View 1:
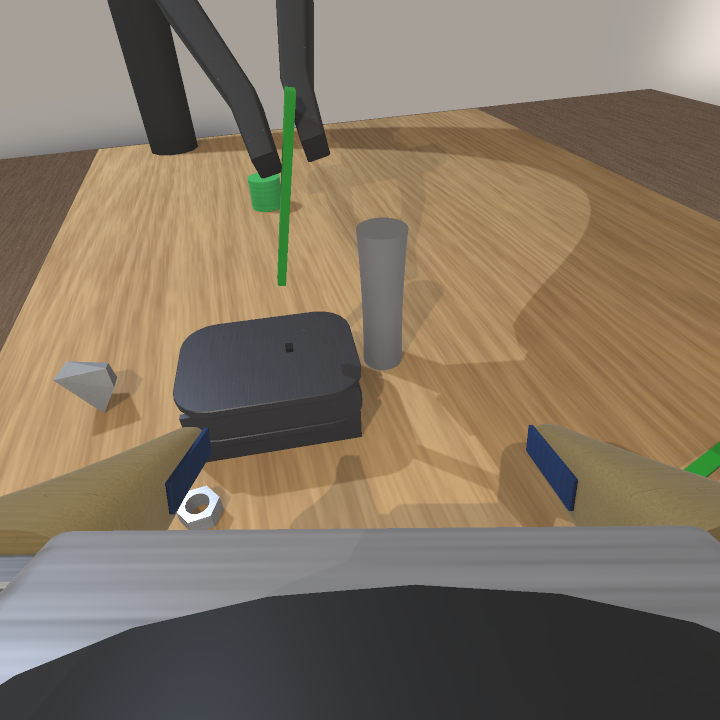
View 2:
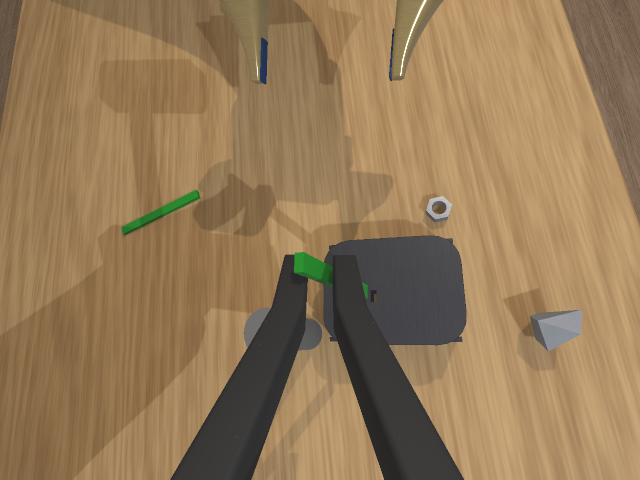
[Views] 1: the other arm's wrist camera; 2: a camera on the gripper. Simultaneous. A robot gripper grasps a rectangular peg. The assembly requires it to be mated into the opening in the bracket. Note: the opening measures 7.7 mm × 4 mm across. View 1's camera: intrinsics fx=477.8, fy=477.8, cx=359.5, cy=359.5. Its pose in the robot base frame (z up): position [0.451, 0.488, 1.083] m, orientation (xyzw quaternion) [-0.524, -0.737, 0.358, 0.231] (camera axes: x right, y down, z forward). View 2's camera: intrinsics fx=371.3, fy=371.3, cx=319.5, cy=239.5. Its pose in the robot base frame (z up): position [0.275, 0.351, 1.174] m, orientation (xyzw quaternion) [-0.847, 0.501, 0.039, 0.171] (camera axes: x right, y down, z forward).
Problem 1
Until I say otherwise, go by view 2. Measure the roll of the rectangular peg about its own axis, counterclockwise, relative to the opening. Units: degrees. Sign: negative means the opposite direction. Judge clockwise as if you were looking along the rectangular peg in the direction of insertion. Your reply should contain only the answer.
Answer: -0.6

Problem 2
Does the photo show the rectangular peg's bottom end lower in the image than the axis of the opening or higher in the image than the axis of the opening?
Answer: lower

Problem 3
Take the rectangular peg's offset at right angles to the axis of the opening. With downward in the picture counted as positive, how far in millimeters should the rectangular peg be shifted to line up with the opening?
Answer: -1.7 mm

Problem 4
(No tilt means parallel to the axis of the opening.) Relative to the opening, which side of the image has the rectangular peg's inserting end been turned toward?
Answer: Right

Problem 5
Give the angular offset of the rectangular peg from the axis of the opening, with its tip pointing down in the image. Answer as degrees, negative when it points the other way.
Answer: 1.2

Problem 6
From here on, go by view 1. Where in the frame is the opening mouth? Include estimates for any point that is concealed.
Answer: (289,347)

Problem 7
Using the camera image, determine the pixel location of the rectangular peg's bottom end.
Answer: (281,281)

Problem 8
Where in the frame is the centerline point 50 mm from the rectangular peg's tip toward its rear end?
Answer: (286,171)

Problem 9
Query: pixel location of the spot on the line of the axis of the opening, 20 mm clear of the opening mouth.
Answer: (283,314)

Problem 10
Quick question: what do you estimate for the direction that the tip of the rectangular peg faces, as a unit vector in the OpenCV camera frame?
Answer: [-0.14, 0.77, 0.62]

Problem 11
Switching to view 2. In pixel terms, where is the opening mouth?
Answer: (373,296)

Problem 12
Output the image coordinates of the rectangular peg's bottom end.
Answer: (364,291)

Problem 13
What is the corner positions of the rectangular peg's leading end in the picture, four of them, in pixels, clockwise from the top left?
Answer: (360,285), (367,284), (367,298), (361,298)

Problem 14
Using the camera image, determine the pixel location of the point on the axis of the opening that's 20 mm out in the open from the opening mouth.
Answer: (370,292)

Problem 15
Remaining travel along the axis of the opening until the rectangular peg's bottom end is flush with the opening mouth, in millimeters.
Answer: 36.9 mm

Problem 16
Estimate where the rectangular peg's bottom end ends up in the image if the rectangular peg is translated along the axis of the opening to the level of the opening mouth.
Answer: (371,298)

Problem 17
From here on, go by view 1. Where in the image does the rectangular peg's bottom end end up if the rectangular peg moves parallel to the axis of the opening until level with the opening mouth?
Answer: (291,345)
